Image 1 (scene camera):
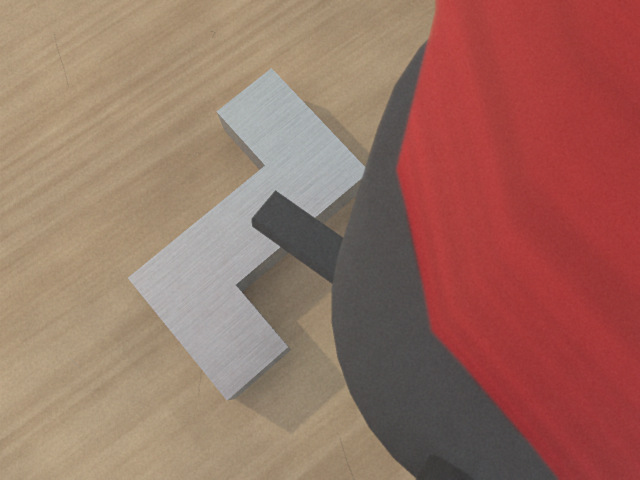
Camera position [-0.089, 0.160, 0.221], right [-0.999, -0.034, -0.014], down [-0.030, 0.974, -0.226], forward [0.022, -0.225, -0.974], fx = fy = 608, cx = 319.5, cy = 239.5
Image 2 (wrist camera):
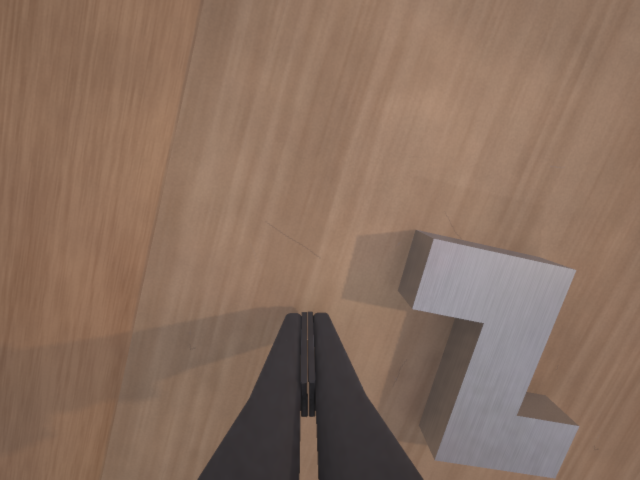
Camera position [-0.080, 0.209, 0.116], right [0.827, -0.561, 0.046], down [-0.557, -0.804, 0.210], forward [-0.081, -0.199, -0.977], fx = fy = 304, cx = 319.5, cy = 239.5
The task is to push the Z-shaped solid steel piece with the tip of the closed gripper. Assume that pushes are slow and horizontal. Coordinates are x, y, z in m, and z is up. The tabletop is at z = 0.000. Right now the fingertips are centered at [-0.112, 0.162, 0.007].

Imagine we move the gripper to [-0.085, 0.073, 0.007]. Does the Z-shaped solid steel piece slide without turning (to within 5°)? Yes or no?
No

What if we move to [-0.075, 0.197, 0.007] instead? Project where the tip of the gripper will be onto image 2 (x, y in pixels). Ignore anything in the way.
[337, 196]
